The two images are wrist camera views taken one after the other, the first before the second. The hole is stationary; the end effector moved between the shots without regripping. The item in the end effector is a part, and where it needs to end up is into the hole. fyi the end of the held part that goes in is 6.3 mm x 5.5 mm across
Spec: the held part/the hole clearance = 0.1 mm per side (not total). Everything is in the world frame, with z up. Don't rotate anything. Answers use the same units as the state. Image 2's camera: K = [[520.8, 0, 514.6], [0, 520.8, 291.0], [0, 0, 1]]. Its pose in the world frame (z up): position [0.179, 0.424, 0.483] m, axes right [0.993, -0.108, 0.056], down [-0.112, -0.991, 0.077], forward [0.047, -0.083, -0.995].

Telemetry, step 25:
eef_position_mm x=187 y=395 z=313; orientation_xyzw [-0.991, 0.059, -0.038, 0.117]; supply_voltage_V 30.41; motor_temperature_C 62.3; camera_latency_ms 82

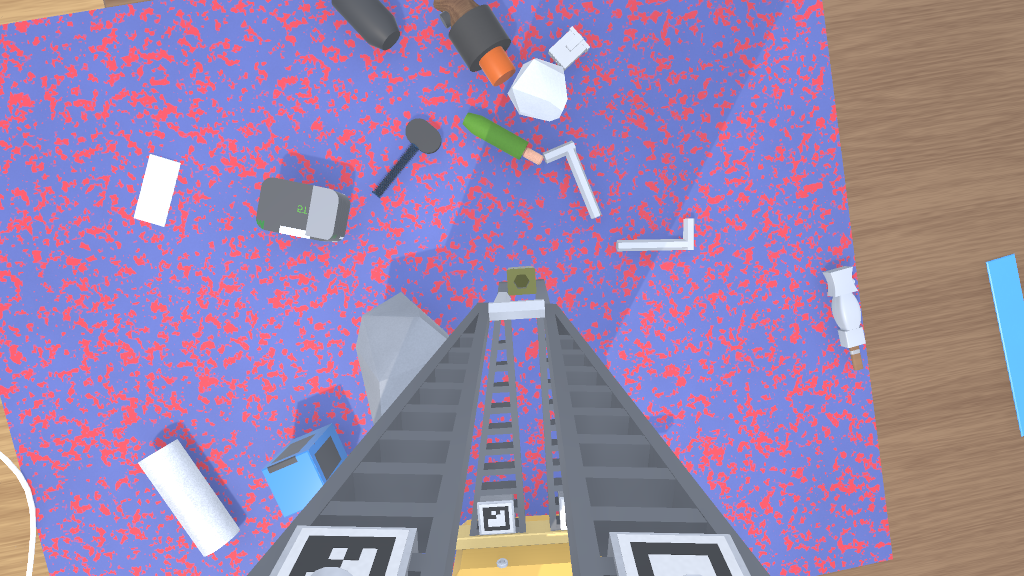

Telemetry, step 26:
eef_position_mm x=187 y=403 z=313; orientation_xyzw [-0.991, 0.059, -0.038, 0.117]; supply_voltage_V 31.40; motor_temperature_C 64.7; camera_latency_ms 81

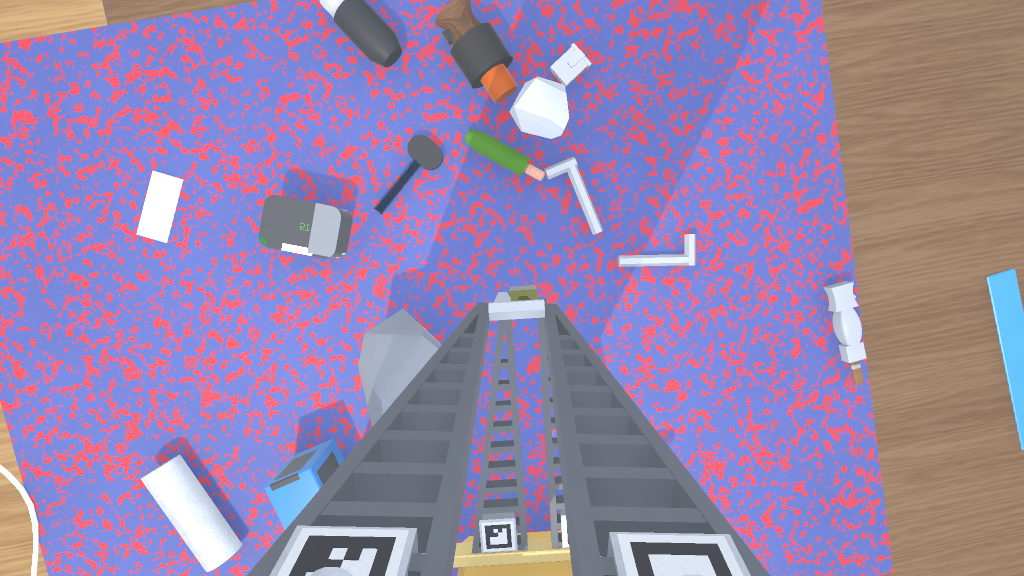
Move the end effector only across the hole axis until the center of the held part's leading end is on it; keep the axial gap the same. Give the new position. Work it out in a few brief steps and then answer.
Now at x=187 y=403 z=313
Move by x=8 y=-3 z=1
x: 187 + 8 = 195
y: 403 - 3 = 400
z: 313 + 1 = 314
So: x=195 y=400 z=314
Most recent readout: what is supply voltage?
31.40 V
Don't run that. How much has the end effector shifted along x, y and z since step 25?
x=0 y=8 z=0
